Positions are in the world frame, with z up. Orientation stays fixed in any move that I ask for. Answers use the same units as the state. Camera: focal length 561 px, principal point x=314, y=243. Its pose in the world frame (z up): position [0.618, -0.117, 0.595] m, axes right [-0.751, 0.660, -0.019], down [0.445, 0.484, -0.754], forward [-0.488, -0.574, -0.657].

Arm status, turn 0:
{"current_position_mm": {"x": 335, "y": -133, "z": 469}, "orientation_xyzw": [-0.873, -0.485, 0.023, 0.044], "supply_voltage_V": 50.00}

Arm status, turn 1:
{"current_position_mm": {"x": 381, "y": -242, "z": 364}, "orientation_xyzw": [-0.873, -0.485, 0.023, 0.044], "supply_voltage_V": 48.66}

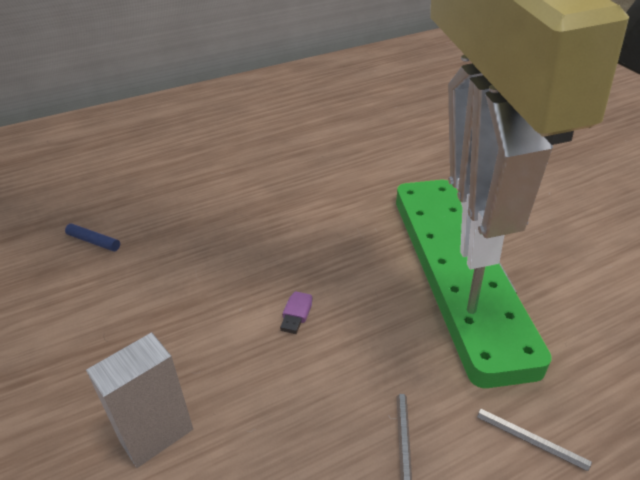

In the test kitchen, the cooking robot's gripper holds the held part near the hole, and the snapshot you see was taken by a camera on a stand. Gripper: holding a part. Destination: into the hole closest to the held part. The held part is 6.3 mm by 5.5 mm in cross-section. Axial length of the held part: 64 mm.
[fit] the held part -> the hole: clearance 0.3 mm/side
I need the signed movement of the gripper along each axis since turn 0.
{"x": 46, "y": -109, "z": -105}
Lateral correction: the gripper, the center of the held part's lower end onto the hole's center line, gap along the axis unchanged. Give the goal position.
{"x": 381, "y": -242, "z": 364}
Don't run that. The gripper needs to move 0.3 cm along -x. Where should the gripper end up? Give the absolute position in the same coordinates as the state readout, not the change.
{"x": 378, "y": -242, "z": 364}
